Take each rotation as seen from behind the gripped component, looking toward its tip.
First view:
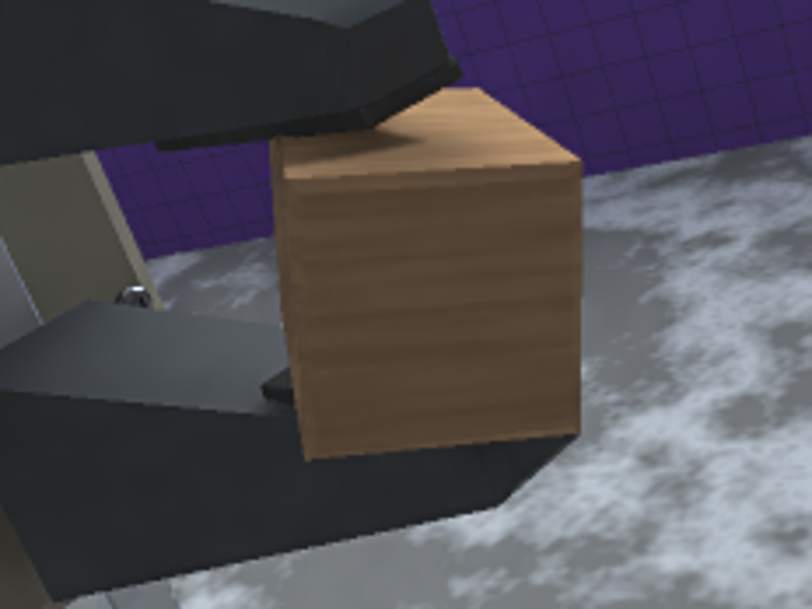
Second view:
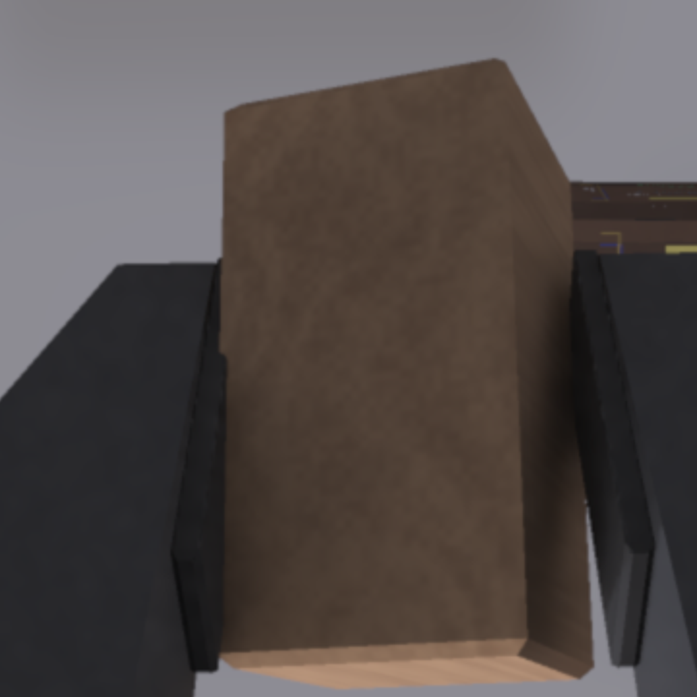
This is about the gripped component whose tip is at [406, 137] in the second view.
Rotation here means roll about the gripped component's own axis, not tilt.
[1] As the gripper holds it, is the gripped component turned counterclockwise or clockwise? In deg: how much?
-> Counterclockwise, 18 degrees
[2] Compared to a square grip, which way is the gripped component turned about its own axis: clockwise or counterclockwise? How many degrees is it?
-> Counterclockwise, 18 degrees
